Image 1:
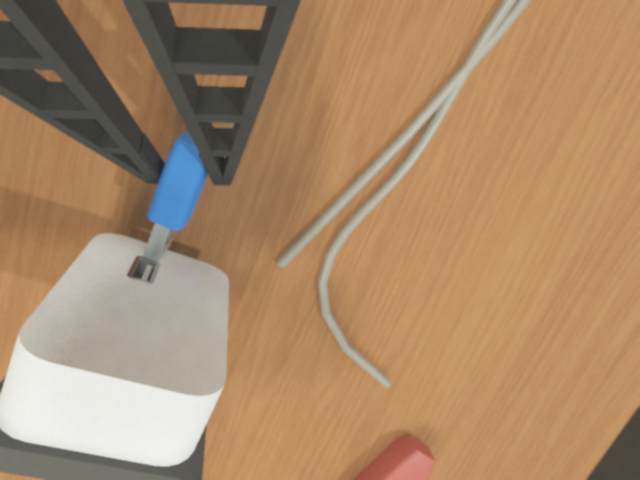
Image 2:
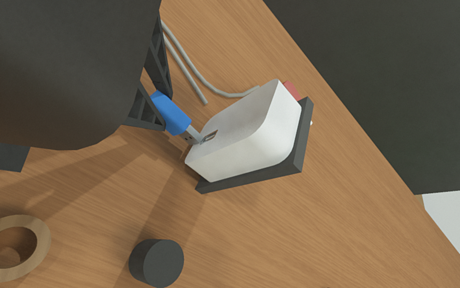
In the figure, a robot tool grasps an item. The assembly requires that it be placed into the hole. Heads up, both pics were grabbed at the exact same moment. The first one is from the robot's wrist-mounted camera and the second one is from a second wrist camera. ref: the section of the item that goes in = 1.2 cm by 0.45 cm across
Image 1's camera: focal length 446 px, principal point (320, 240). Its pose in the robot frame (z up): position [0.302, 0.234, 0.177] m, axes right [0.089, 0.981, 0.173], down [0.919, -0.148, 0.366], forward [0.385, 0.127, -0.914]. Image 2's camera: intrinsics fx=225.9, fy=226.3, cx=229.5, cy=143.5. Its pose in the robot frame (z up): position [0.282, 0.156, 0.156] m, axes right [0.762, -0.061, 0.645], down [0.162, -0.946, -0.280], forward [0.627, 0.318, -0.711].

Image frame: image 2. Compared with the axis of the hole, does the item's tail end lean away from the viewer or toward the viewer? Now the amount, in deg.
toward, 3 degrees

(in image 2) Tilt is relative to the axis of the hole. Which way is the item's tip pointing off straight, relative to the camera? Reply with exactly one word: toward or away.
away

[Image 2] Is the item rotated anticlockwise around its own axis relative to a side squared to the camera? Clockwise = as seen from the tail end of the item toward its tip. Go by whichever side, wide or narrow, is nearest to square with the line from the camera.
yes

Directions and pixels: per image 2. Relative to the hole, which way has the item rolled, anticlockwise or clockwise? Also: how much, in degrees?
clockwise, 8 degrees

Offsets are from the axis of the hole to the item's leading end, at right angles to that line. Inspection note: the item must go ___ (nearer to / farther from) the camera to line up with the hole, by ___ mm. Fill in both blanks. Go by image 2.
Nearer to, 10.9 mm

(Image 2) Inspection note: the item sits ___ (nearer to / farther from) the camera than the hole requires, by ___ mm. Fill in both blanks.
Farther from, 10.9 mm

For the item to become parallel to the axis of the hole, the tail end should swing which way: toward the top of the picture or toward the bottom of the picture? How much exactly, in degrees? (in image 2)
down, 2 degrees

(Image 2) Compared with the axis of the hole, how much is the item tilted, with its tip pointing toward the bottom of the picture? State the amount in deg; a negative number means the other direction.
2

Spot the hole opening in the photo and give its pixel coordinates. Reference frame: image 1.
(144, 269)

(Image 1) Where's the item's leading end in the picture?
(156, 251)

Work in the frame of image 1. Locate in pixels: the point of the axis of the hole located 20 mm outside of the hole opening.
(168, 205)

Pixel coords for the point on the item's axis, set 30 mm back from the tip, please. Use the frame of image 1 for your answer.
(190, 163)

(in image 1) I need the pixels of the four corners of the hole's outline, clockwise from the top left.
(139, 257), (157, 262), (149, 282), (130, 276)

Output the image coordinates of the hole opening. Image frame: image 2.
(208, 137)

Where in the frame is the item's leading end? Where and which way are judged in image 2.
(196, 141)

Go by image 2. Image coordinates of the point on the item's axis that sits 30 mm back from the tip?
(158, 106)

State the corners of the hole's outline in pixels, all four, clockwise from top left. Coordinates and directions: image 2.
(204, 137), (216, 130), (213, 137), (200, 143)

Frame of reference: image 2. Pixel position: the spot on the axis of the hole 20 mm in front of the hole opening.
(181, 113)

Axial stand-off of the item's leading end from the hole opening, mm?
0.5 mm

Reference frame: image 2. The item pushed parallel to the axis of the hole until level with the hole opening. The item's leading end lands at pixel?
(197, 142)

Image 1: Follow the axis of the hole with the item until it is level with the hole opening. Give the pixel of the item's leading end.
(156, 252)

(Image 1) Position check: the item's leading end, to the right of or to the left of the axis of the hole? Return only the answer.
right

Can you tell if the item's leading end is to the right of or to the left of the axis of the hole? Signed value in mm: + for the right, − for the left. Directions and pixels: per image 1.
1.4
